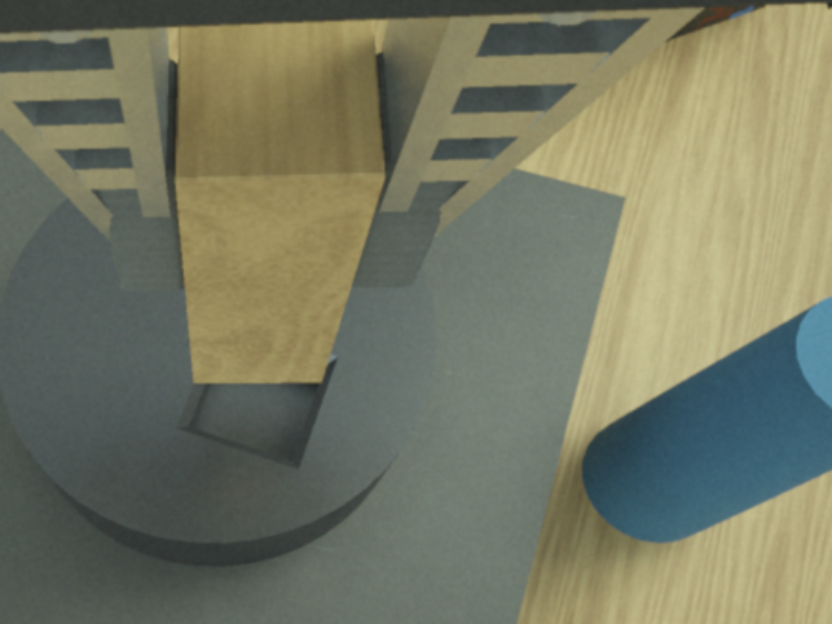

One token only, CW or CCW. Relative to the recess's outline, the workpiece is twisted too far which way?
CCW
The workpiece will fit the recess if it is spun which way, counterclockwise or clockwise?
clockwise
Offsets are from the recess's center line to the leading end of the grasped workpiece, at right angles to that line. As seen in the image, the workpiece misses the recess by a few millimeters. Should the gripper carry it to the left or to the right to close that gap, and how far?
To the right, 2 mm
